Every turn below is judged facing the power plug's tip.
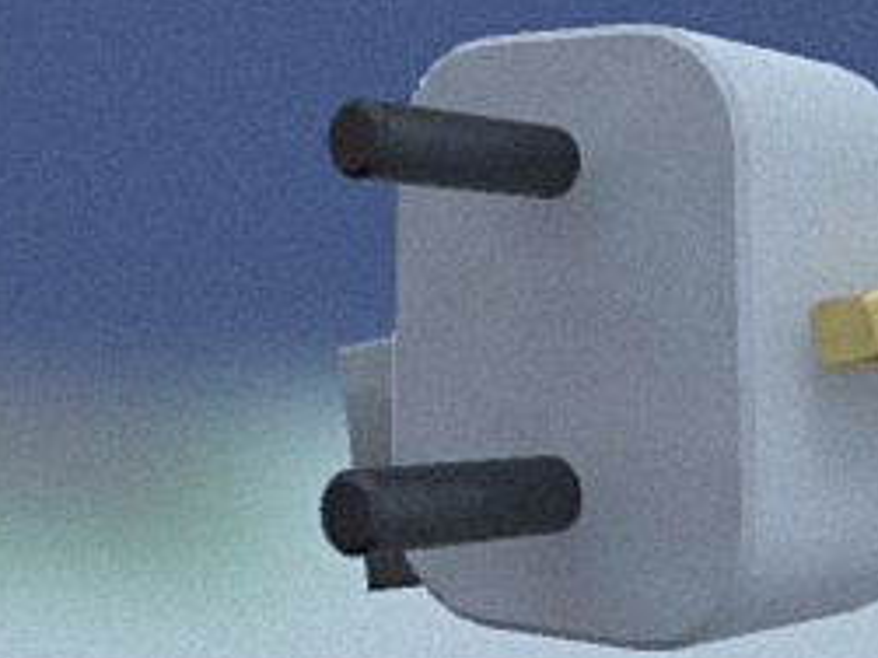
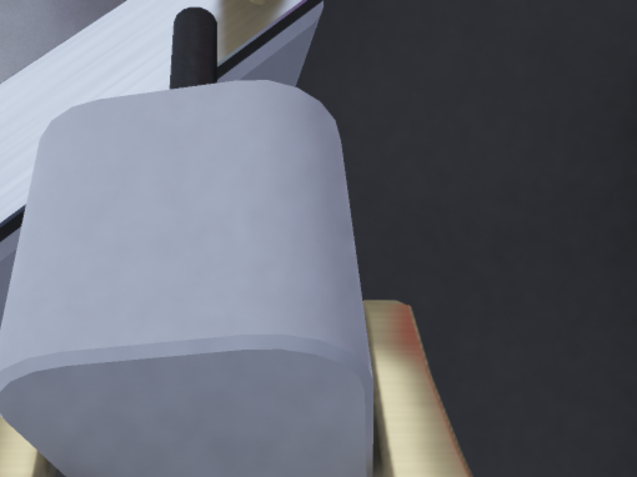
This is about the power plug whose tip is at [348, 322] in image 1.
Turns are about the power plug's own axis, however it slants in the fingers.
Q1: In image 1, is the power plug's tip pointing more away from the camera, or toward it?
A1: Toward
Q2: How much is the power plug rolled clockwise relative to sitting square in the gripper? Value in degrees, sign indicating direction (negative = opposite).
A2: 11
